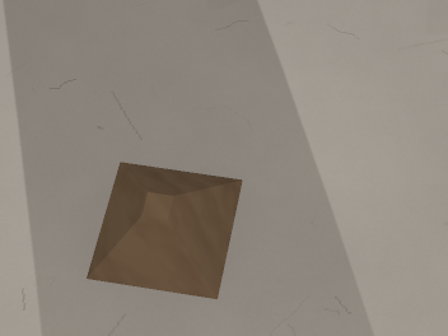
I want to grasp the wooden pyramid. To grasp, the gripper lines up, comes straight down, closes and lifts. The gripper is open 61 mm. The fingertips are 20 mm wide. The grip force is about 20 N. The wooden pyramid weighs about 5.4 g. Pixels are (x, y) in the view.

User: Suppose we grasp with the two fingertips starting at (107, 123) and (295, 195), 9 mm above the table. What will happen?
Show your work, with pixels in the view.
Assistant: Way in: clear.
The fingers overlap it by 2 mm from their tips.
They meet a corner or a slope.
That's too steep for friction to hold.
Answer: It slips out as the fingers close.
